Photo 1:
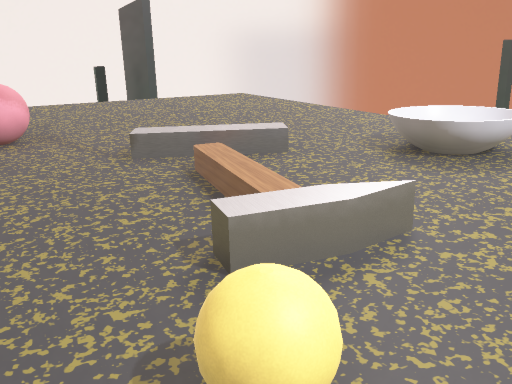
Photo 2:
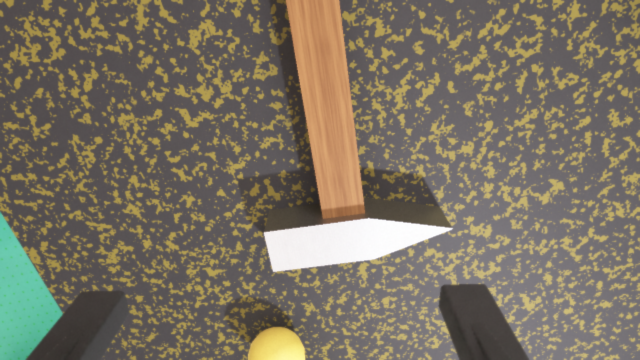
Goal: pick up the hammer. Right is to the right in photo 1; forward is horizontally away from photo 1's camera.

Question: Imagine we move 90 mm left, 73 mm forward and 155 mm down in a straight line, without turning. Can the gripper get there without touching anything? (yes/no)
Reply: yes
